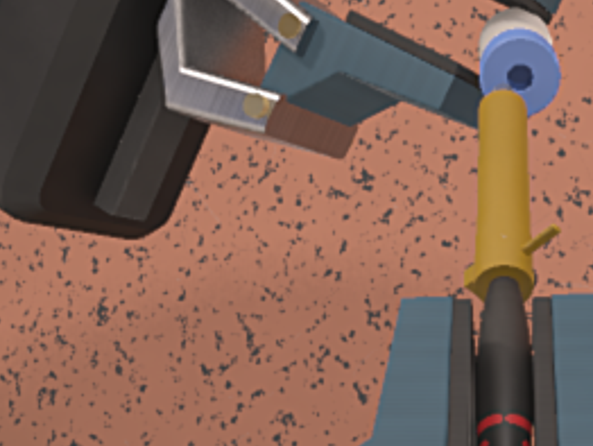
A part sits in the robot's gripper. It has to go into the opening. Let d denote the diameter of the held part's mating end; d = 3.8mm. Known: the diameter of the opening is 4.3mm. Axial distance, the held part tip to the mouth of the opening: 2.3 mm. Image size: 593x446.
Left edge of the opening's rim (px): [507, 77]
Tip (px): [502, 90]
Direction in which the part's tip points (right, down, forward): [-0.01, -0.73, 0.68]
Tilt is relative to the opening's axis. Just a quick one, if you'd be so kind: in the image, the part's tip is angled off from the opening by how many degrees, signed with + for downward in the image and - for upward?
-20°
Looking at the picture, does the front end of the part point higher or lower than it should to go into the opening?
higher
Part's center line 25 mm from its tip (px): [503, 188]
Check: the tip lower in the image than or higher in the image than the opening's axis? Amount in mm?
Lower, 1.4 mm
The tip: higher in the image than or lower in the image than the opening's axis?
Lower
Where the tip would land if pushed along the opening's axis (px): [502, 86]
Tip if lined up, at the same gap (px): [521, 80]
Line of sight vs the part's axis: 34°
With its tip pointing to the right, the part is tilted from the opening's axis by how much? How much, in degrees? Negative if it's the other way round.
1
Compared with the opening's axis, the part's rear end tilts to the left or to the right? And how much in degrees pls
Left, 1°
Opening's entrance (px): [520, 77]
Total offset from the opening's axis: 3.2 mm
